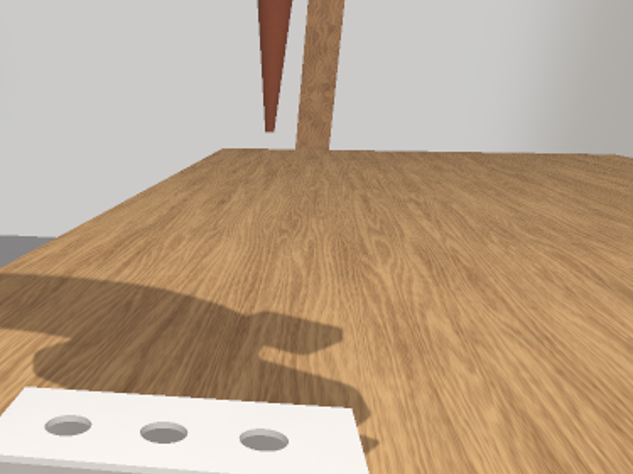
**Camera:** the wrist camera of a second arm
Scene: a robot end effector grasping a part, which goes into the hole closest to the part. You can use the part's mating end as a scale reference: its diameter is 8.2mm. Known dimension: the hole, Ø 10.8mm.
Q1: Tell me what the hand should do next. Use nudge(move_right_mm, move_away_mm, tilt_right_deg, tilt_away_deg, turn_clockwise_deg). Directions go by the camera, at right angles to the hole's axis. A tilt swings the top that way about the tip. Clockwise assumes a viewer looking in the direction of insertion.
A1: nudge(3.5, -3.8, 2, -1, 0)

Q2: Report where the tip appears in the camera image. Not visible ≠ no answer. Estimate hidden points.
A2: (269, 132)

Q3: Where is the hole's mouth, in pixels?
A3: (263, 439)

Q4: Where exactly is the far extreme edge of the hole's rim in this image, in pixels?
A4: (264, 428)

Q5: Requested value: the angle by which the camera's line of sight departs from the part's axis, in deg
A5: 88°

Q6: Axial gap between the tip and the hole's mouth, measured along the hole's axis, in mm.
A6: 63 mm

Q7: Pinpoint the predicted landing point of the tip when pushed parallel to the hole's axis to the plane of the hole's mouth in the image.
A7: (248, 430)

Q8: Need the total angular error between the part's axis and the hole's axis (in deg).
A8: 2°
